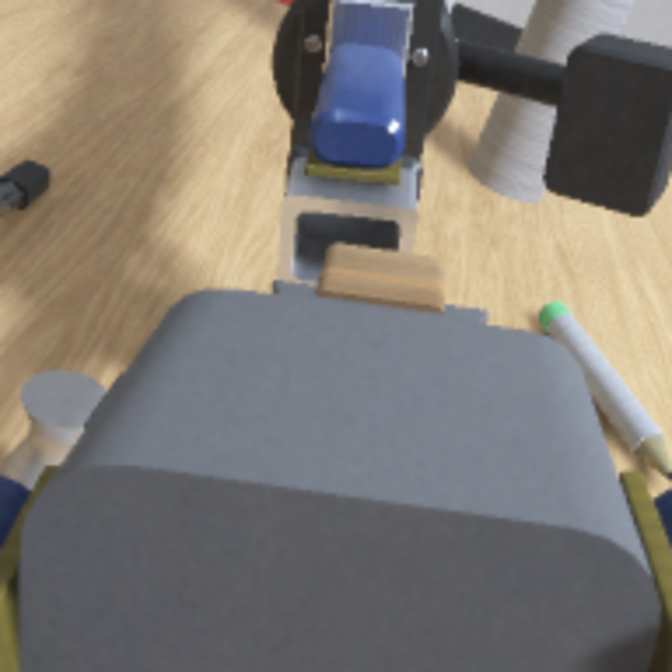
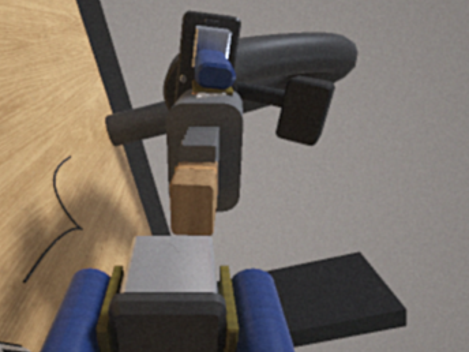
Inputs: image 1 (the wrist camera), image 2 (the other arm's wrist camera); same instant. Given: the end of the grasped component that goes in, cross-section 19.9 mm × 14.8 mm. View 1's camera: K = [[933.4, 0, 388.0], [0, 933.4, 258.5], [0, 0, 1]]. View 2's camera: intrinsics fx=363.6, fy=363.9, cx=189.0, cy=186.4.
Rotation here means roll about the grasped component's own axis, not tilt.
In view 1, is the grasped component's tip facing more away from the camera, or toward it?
away
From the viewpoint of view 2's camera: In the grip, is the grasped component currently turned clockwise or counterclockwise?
counterclockwise
